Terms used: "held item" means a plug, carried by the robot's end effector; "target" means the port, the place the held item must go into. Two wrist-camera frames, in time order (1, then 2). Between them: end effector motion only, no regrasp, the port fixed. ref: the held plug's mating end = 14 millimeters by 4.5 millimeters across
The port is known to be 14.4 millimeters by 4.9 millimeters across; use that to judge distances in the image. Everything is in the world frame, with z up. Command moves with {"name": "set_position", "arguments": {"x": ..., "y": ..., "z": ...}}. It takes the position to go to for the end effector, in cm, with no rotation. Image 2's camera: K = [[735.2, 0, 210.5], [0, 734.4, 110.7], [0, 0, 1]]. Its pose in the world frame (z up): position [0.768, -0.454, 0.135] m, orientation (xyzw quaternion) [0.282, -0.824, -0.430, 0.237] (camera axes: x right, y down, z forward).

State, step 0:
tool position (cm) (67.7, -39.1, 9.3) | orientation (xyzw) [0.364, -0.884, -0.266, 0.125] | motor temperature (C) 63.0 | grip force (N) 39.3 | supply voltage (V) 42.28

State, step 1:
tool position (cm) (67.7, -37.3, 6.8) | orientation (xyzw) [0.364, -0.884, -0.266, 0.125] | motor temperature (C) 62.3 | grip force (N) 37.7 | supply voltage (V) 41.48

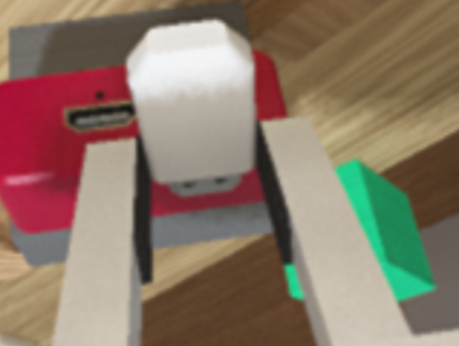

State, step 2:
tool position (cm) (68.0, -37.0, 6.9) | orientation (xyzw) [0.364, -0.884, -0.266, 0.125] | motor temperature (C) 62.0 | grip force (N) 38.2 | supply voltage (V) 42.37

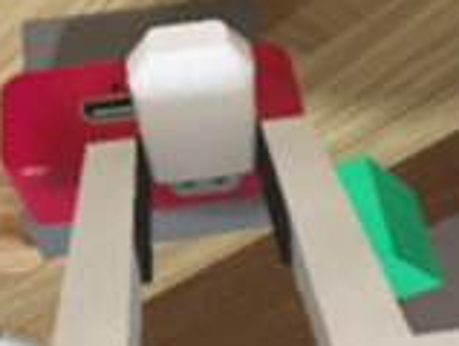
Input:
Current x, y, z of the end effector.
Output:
(68.0, -37.0, 6.9)
